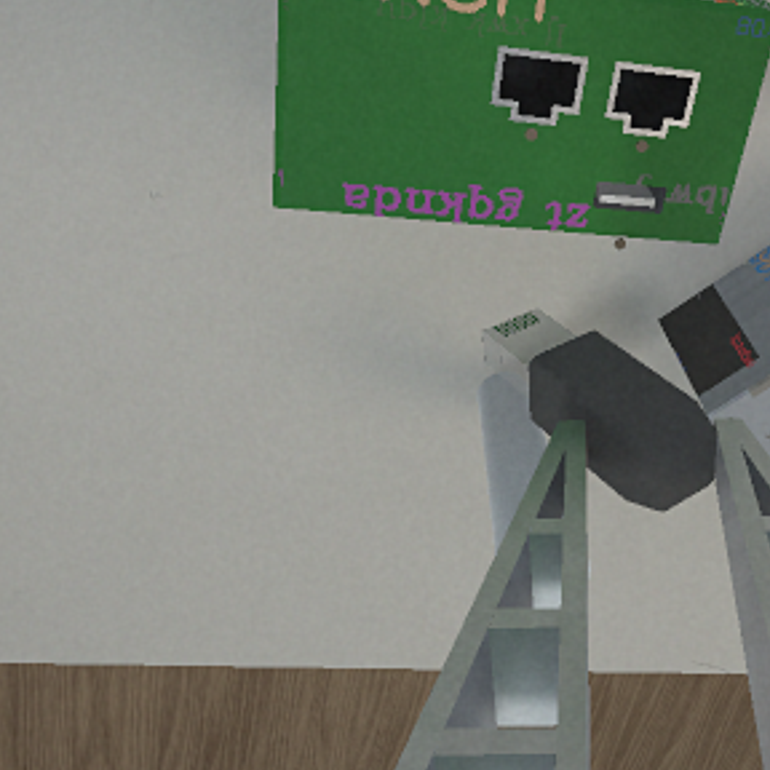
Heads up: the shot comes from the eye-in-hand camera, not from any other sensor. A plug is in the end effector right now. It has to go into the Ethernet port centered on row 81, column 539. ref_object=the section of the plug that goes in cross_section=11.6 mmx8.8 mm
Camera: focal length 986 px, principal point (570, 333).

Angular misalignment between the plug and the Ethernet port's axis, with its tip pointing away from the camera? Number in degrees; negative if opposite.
-10

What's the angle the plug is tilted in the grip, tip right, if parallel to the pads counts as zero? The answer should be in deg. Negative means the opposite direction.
-38

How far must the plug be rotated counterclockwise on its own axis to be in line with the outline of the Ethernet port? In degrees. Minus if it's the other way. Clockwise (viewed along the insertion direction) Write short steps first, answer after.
Across its tip, its midline runs from (482, 346) to (537, 323)
Matched to the Ethernet port, that would run from (482, 340) to (536, 328)
So it's rolled about 11° counterclockwise
Answer: -11

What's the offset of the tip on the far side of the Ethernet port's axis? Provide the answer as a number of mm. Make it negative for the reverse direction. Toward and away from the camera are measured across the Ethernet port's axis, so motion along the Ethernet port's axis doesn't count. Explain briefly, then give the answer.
Tip at (510, 334), Ethernet port at (539, 81)
Gap along the axis ≈ 2.8 mm
Pushed straight in, it lands at (508, 326)
Its miss has a component of 219.7 px away from the camera
Scale that way ≈ 5.48 px/mm
Offset = 219.7 / 5.48 = 40.1 mm
Answer: 40.1

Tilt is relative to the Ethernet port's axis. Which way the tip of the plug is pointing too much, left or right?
It points too much to the left.

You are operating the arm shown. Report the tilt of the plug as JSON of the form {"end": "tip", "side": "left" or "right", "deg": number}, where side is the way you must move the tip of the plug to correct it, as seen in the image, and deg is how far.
{"end": "tip", "side": "right", "deg": 25}

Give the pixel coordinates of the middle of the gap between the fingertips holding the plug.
(649, 440)

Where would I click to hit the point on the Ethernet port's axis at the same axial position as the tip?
(542, 86)
